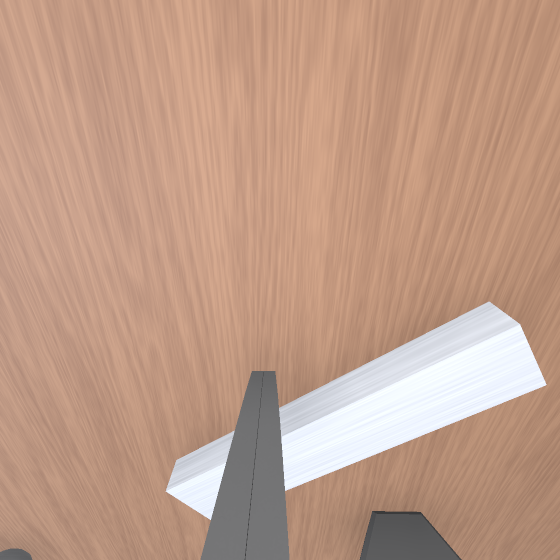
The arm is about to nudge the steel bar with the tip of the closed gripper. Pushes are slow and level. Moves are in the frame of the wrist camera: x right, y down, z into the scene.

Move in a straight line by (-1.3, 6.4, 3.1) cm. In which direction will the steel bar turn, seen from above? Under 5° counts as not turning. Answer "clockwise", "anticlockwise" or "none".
anticlockwise
